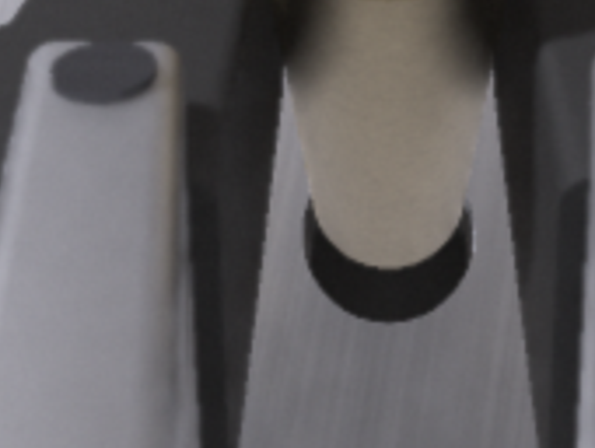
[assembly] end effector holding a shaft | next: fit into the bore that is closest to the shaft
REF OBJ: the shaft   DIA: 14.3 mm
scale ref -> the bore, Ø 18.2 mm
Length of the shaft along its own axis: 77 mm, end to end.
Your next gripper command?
It's lined up and straight, so push it straight in.
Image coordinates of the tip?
(388, 188)
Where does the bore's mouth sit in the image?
(388, 232)
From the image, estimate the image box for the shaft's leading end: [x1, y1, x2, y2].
[312, 112, 464, 267]
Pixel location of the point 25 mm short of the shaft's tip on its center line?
(388, 122)
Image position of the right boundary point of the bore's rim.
(475, 232)
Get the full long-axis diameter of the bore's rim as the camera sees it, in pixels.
177
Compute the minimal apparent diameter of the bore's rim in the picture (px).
172
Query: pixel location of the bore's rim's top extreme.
(388, 145)
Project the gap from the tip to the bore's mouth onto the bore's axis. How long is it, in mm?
Hard to tell from nearly end-on: probably 7 to 25 mm. A side view would settle it.
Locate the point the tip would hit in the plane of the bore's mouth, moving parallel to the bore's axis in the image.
(388, 231)
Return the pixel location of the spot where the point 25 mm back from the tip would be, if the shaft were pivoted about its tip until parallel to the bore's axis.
(388, 122)
